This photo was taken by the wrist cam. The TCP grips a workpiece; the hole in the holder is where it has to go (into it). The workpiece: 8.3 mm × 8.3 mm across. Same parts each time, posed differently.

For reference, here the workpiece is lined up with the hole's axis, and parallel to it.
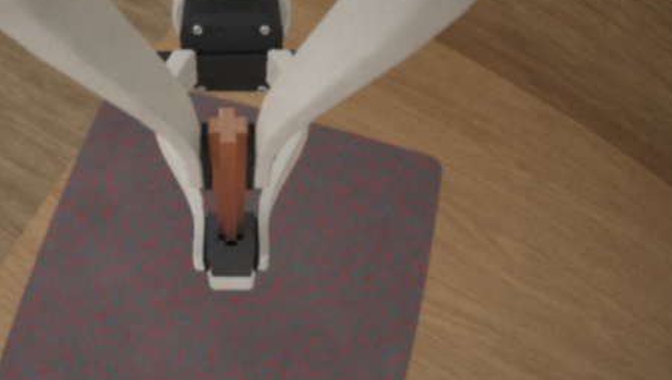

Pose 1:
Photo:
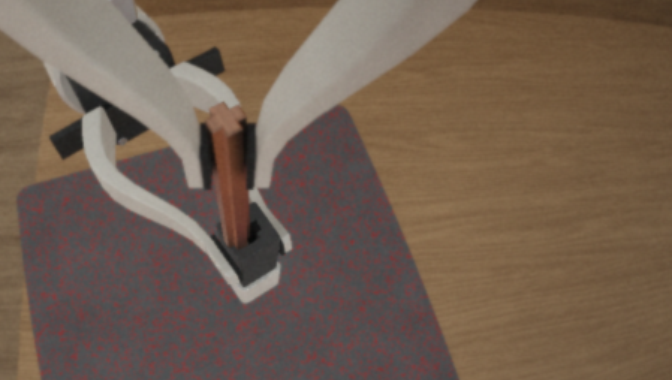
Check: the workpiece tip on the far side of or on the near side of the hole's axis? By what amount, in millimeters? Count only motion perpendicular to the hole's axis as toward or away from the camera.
Near side, 3.0 mm
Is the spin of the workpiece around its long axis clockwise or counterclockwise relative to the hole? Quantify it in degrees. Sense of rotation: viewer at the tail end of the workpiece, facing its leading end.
Clockwise, 3 degrees
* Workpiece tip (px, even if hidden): (236, 238)
